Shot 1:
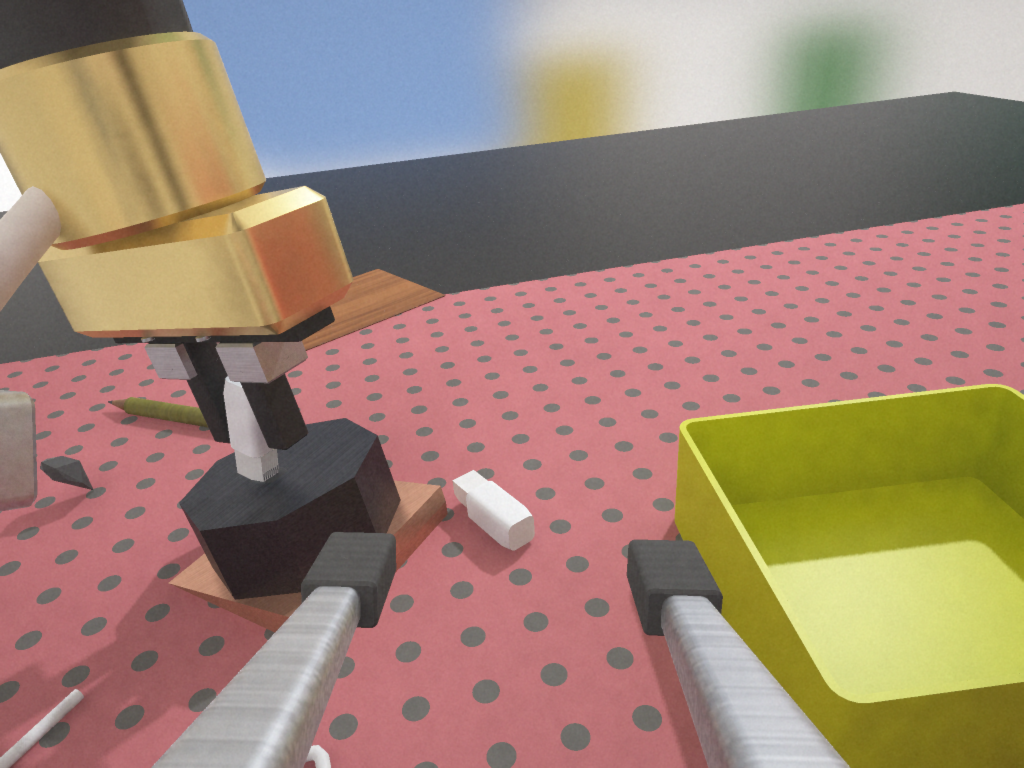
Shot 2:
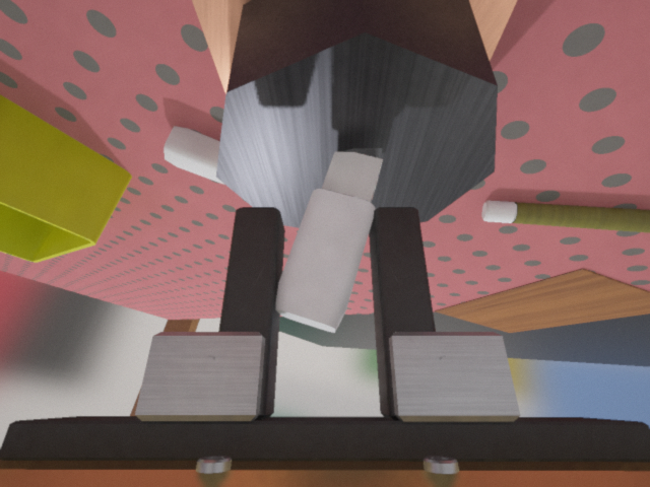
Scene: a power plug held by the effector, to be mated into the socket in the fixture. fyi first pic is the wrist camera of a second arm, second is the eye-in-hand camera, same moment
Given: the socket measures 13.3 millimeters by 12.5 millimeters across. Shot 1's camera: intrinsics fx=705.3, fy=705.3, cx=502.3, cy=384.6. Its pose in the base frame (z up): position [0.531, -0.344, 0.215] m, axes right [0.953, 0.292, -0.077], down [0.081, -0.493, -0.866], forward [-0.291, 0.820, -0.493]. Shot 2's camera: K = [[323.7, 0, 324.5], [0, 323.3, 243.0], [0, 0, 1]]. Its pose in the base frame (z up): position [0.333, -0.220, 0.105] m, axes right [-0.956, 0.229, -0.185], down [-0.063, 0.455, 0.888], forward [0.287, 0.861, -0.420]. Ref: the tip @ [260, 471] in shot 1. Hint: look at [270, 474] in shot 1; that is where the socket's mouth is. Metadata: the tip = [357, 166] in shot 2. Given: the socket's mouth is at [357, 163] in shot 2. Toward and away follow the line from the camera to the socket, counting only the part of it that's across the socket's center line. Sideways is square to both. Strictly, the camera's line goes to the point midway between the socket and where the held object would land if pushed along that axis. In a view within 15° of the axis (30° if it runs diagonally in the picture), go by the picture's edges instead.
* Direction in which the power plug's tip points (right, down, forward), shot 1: [-0.07, 0.87, 0.48]
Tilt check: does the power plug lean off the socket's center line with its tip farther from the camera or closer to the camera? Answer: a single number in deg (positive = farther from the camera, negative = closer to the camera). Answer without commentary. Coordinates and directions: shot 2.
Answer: -3
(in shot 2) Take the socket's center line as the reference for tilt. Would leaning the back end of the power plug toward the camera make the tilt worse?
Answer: No
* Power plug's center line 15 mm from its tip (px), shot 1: [256, 441]
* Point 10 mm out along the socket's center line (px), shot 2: [358, 191]
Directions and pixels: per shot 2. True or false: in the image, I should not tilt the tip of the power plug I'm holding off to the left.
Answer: False
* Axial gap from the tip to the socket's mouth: 4.3 mm
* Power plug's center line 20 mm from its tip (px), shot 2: [336, 228]
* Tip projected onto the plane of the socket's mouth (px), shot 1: [264, 480]
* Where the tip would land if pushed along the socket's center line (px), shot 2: [356, 154]
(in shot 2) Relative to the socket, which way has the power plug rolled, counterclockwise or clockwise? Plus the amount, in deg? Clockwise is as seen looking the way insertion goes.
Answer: 1 degree clockwise
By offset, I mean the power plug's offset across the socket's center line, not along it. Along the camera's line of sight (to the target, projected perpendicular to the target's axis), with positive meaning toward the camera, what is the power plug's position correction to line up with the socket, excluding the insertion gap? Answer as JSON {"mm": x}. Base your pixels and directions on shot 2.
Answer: {"mm": -4.0}
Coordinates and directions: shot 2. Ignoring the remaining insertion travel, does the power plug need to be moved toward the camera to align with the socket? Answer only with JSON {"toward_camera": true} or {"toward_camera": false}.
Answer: {"toward_camera": false}
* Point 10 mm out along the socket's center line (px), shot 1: [261, 455]
